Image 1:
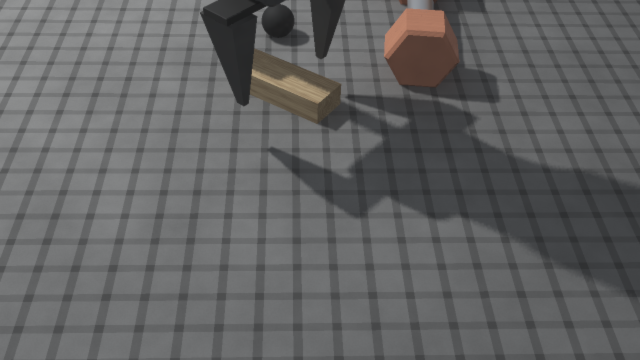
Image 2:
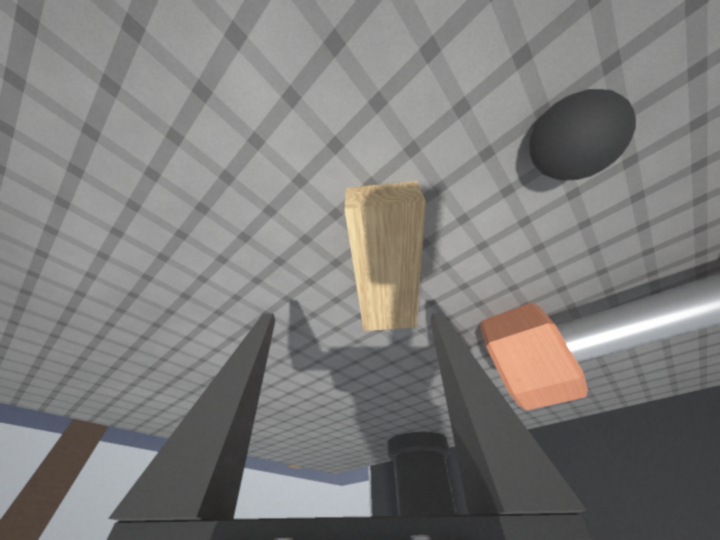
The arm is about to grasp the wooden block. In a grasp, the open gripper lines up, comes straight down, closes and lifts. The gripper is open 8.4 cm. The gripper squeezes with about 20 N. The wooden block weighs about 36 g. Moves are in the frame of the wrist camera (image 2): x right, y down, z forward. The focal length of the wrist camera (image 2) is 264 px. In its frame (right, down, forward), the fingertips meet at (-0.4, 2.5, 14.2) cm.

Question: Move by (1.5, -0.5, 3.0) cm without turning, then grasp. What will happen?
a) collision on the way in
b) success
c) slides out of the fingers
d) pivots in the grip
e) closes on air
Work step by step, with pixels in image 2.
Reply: Open fingertips: (313, 299) and (442, 300)
Their height above the table: 0.6 cm
Way in: clear.
The fingers overlap it by 1.4 cm from their tips.
Width at the pads: 3.4 cm
Once gripped, the pads press on it head-on.
Weight: about 36 g
Center of mass: (386, 267), 3.2 cm horizontally from the middle of where it's gripped
The pads can hold that.
Answer: b
